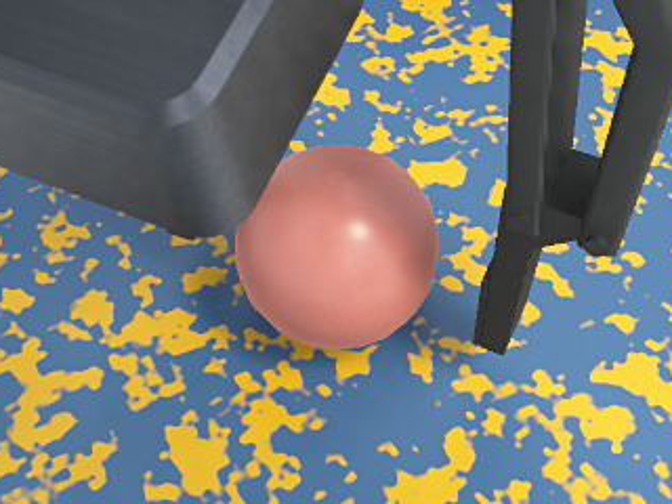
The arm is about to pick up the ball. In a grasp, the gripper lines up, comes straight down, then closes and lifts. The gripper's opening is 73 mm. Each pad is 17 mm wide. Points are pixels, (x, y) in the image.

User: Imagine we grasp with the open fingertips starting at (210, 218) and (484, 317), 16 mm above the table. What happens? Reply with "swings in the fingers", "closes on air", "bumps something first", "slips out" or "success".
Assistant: success
